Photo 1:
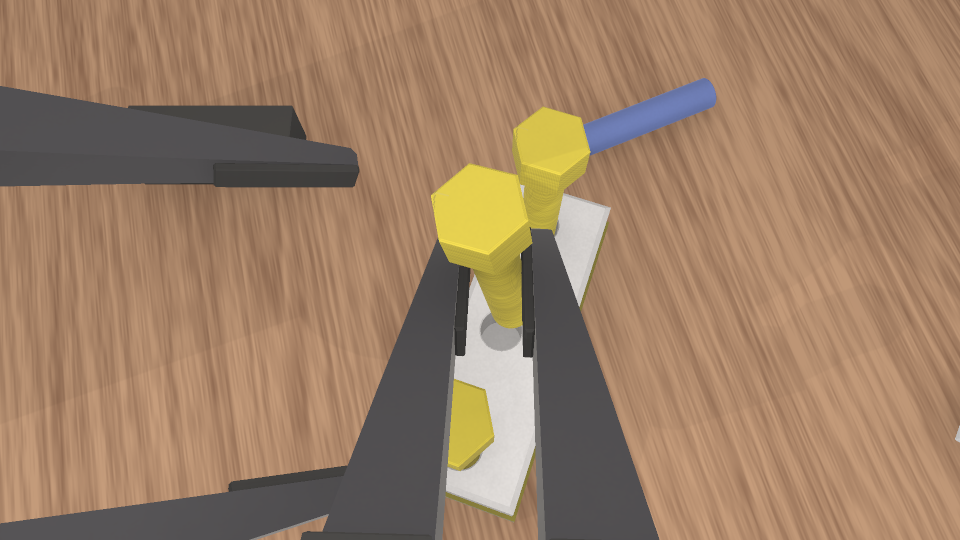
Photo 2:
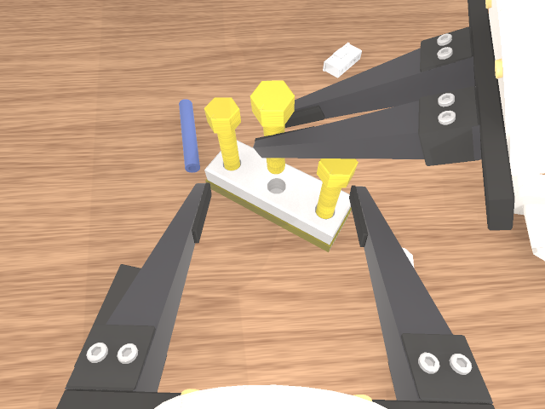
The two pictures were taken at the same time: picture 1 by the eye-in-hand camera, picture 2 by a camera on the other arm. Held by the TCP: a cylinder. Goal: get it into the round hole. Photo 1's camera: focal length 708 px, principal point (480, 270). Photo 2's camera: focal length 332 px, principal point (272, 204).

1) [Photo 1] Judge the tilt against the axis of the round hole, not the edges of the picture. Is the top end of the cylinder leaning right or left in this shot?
Left.
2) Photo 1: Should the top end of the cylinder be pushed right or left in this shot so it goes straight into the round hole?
Right.
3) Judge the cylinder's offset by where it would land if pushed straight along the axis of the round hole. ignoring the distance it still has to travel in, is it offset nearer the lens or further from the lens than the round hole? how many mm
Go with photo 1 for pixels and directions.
further from the lens, 1.0 mm
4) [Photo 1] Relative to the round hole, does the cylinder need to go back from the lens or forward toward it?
Forward toward the lens, 1.0 mm.
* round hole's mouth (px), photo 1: (501, 329)
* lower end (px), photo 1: (511, 308)
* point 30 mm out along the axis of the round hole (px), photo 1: (503, 295)
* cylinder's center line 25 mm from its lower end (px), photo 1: (500, 274)
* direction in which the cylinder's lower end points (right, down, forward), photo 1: [0.14, 0.35, 0.93]
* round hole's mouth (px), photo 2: (276, 185)
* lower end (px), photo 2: (276, 166)
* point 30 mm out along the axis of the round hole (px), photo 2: (276, 155)
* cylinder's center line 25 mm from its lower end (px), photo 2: (274, 142)
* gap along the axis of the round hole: 16.6 mm
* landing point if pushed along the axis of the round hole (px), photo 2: (276, 182)
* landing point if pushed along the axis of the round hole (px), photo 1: (509, 326)
